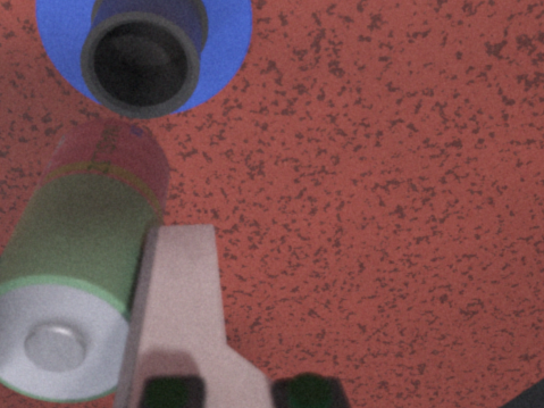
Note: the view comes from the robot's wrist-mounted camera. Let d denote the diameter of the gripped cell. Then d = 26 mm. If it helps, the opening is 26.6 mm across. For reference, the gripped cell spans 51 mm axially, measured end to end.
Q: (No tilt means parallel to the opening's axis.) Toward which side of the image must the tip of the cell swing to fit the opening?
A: Left

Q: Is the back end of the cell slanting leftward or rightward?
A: It slants leftward.

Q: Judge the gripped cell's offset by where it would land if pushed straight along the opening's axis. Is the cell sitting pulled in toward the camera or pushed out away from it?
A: Pushed out away from the camera, 2.4 mm.

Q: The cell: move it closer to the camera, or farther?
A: Closer

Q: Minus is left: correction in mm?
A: 1.0 mm

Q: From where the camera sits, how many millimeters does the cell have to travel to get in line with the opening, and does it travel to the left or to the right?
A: 1.0 mm, to the right

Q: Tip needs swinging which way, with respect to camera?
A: Toward the camera.

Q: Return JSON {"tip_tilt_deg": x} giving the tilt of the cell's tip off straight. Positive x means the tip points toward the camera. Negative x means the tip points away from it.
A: {"tip_tilt_deg": -5}

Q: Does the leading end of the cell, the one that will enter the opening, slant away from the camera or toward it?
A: away
